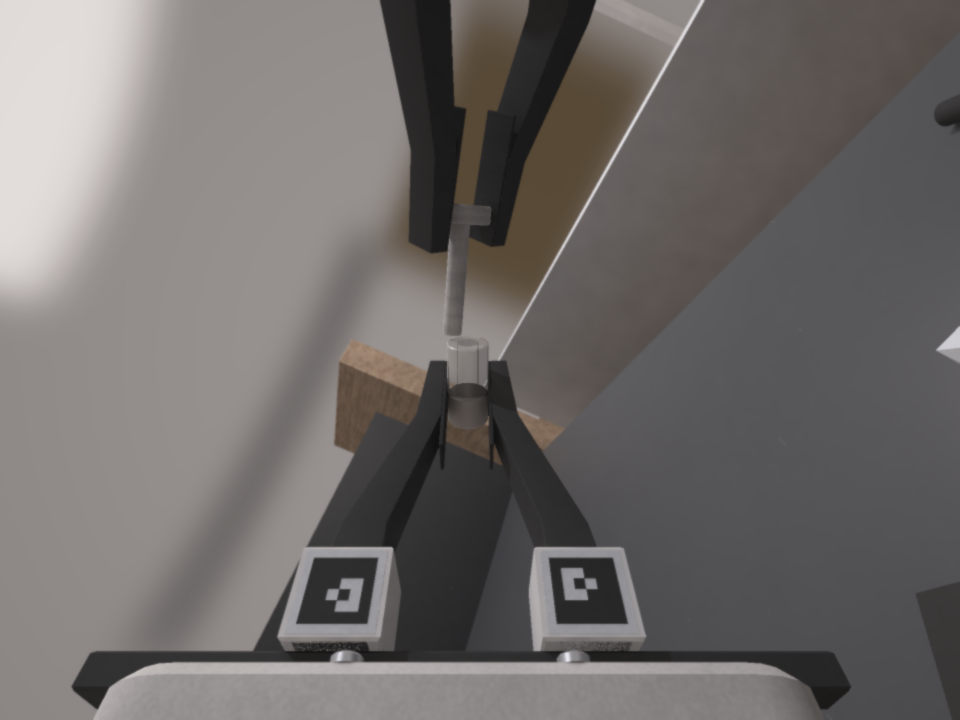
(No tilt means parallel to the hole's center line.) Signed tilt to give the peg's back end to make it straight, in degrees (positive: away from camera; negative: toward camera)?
-5°
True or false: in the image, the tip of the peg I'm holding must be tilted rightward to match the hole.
True
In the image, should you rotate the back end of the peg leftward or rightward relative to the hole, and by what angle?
Leftward, 5°
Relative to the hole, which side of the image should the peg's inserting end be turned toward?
Right
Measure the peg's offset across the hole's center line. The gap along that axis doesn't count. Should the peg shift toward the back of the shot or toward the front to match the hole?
Toward the front
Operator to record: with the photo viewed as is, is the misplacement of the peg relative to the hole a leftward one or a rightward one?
Leftward
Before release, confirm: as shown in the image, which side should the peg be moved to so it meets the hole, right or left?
Right
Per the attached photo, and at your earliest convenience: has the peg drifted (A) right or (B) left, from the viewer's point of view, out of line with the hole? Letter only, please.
B
